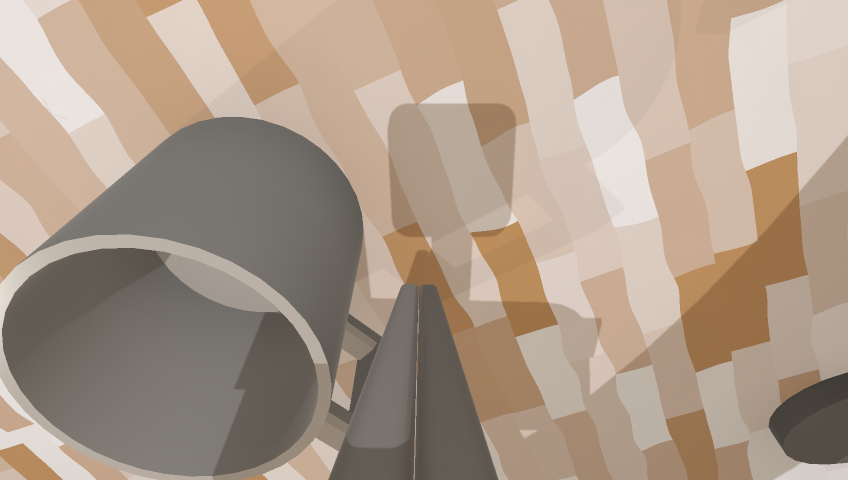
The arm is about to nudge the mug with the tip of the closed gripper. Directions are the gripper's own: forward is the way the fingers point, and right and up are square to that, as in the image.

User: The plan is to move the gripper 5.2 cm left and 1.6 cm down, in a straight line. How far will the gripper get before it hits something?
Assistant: About 1.9 cm

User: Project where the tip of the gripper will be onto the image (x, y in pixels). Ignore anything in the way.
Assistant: (229, 340)

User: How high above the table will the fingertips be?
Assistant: 7.2 cm

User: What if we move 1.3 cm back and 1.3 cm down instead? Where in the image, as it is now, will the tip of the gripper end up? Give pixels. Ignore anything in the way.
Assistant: (416, 370)

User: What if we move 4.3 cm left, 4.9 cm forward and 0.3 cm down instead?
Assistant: (295, 217)

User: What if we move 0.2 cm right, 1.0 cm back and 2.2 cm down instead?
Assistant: (422, 387)

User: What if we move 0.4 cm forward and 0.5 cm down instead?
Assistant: (418, 307)

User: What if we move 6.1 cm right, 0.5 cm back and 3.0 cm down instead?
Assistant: (631, 401)

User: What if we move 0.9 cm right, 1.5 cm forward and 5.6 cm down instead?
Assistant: (441, 405)

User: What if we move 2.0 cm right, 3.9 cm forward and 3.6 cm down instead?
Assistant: (474, 315)
